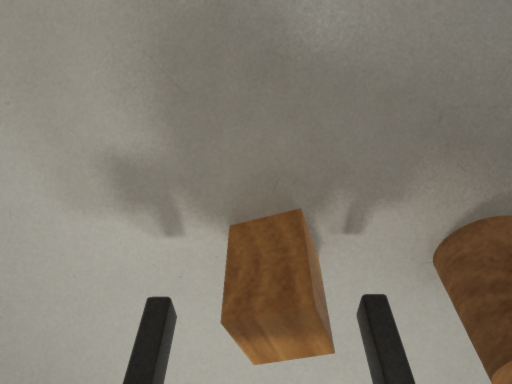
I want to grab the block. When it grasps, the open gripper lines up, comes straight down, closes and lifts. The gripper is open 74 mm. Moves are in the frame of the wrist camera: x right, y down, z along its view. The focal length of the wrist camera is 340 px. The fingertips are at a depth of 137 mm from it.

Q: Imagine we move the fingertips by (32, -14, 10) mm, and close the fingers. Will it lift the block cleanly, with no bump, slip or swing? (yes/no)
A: no

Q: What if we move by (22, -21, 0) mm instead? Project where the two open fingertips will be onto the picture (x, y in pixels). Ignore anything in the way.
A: (228, 255) and (413, 253)

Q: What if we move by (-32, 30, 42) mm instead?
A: (133, 336) and (273, 335)

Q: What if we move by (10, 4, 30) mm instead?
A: (209, 294) and (360, 292)
